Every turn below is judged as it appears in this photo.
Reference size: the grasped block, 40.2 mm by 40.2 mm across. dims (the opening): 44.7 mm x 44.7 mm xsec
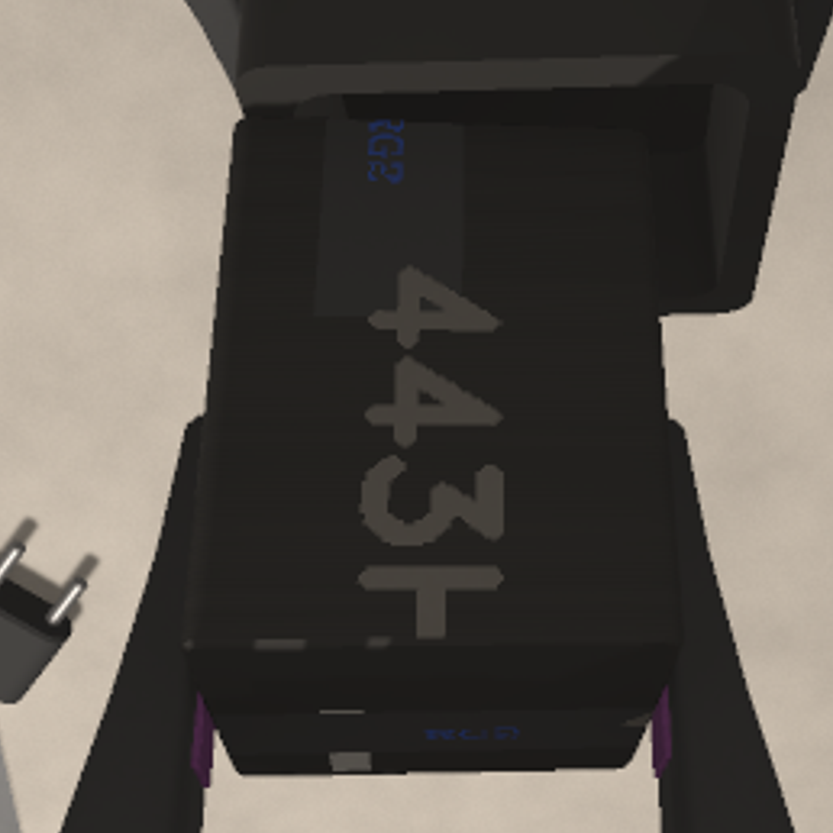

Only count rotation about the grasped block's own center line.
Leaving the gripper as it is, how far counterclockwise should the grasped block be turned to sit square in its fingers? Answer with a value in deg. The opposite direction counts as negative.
0.0
